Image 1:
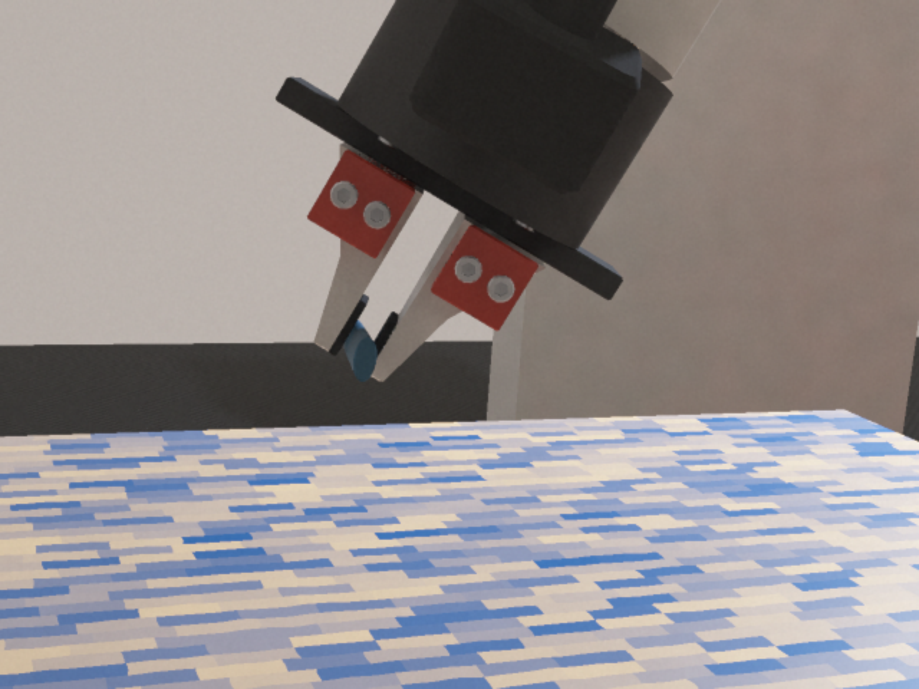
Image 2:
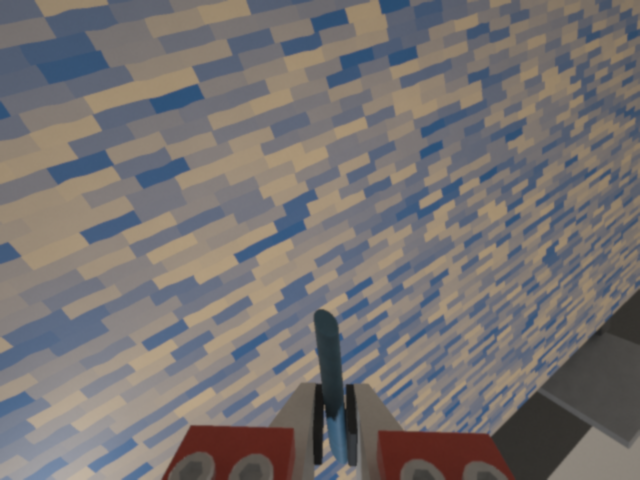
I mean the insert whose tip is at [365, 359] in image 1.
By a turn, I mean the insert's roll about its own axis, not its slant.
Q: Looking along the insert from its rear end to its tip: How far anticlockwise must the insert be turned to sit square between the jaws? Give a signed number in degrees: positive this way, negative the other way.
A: 21.8
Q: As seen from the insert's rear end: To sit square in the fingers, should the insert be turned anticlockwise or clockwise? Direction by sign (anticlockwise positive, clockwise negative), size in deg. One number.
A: 21.8
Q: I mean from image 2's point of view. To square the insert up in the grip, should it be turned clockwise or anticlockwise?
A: Clockwise
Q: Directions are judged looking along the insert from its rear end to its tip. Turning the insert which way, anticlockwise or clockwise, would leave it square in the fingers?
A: Anticlockwise
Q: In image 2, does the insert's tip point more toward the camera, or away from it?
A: Toward
